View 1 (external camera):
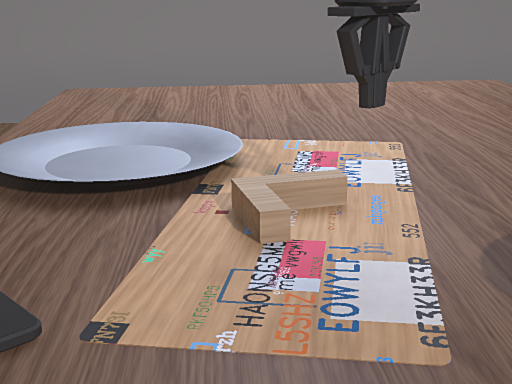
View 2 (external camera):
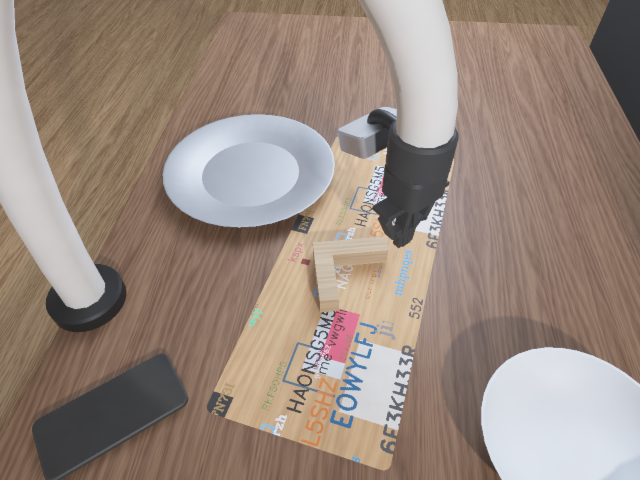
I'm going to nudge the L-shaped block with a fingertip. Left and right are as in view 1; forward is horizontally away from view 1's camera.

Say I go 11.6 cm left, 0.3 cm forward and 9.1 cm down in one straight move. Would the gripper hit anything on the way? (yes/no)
yes
